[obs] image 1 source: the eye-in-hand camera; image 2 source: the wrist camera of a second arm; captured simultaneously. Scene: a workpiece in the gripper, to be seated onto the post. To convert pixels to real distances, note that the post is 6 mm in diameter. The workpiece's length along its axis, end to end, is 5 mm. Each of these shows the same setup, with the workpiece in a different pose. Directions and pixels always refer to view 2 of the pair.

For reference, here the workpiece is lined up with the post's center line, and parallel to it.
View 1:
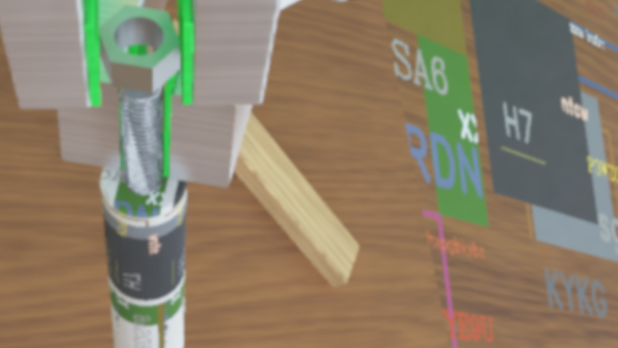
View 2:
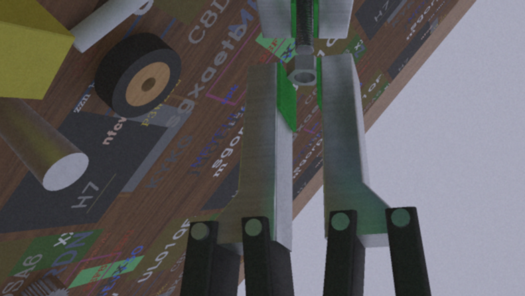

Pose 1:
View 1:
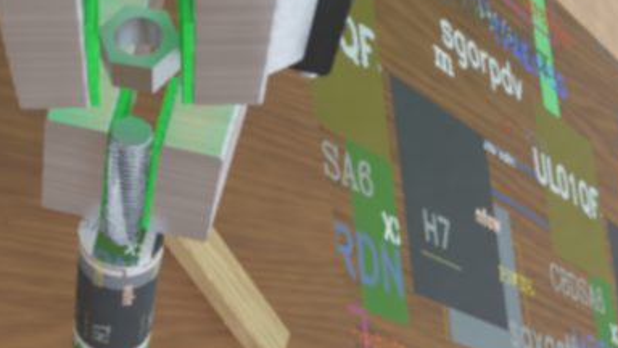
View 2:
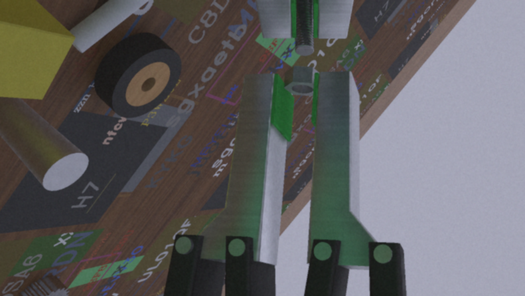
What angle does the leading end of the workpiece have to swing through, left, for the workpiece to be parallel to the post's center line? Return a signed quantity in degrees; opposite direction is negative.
4
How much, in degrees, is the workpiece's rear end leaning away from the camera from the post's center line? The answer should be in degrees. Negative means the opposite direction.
6

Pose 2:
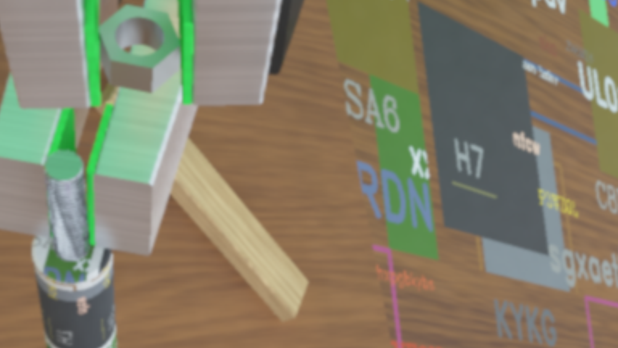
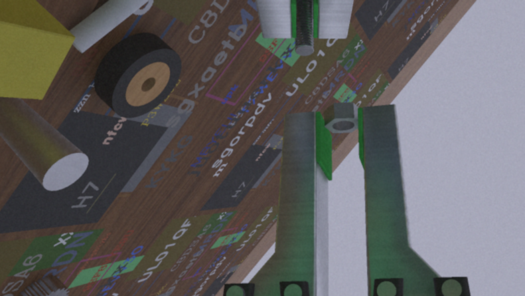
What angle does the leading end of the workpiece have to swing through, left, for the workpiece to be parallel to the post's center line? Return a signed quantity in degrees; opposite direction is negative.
-2
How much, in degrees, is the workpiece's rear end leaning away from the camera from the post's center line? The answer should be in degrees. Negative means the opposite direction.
-1

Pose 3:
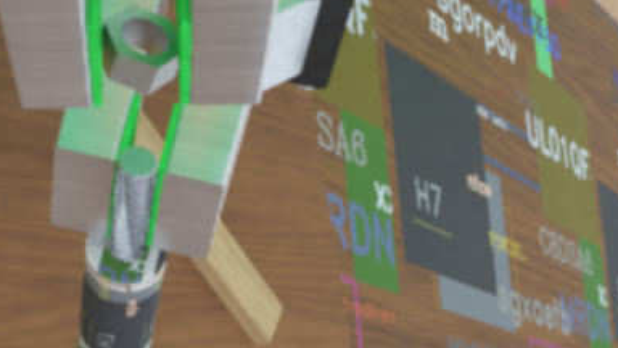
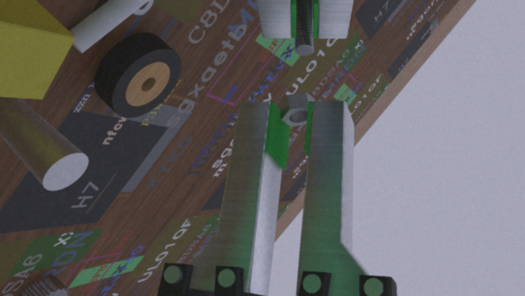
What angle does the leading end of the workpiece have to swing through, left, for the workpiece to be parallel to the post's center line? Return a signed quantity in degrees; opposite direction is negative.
-10
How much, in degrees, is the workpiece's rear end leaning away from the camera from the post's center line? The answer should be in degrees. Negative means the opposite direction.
-6

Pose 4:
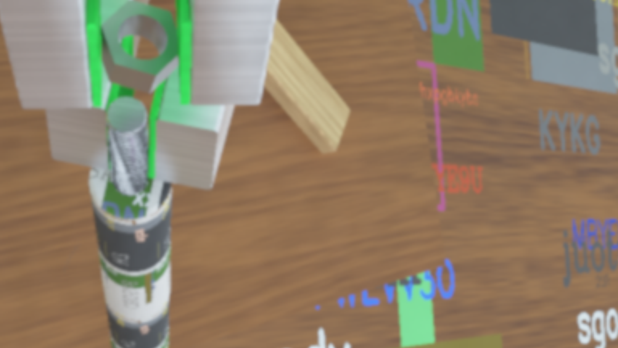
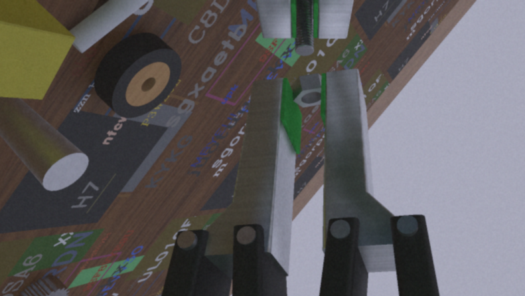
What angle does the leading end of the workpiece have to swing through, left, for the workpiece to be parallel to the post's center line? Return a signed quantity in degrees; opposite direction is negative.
-10
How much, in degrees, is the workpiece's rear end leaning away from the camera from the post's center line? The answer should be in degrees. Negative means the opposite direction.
-3

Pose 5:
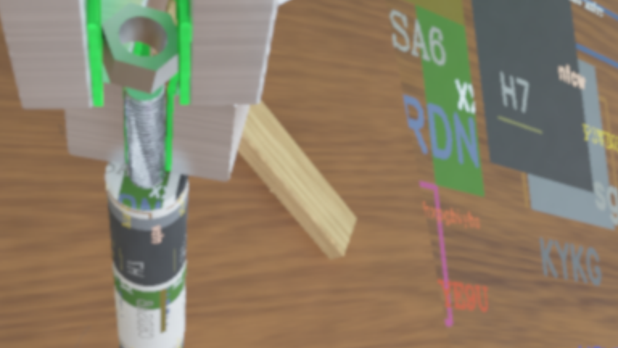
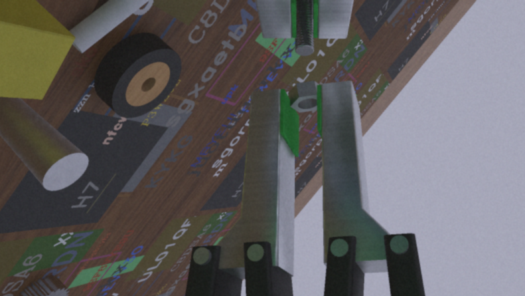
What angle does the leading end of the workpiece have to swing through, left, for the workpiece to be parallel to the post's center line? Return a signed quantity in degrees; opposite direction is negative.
-9
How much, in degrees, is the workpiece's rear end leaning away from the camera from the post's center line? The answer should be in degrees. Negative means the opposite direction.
-2
